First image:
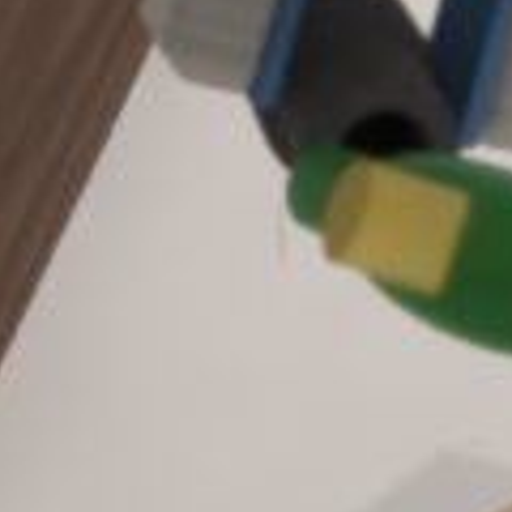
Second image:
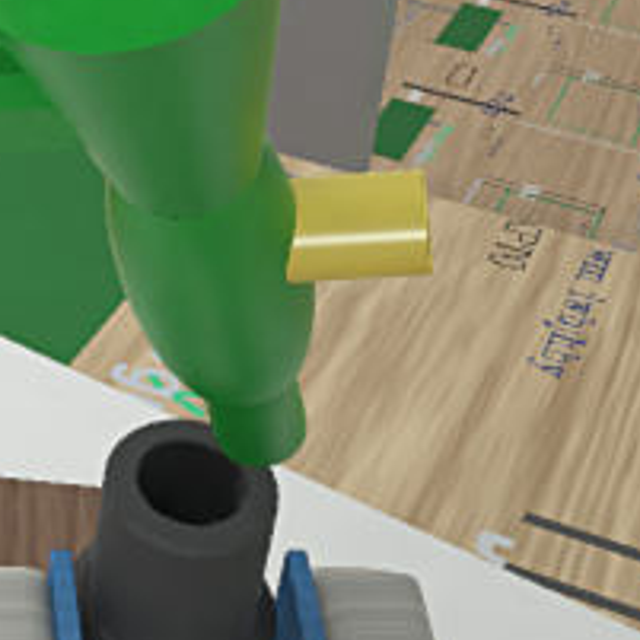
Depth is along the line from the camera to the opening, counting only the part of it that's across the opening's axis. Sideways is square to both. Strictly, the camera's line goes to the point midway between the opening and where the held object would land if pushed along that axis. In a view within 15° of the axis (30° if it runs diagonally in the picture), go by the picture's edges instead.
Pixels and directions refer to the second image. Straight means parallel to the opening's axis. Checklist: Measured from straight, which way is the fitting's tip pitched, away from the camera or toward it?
The tip is pitched 17° away from the camera.
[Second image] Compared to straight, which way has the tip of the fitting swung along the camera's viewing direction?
Away from the camera
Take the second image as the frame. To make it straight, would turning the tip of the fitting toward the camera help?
Yes
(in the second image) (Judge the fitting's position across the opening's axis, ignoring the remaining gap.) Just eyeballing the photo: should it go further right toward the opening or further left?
It should go further left.
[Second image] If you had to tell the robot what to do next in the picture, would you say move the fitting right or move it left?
I'd say move it left.
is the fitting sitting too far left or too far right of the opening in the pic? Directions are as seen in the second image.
too far right
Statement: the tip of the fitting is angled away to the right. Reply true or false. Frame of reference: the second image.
true
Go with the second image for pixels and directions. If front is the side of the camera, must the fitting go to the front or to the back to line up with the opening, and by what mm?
To the front, 3.3 mm.
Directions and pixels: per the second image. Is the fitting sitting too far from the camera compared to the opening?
Yes
